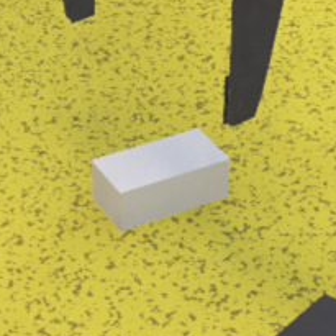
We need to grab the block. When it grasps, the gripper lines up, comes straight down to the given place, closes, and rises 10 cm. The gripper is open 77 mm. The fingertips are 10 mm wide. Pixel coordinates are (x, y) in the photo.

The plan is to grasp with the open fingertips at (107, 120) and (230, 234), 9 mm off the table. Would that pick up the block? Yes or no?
Yes
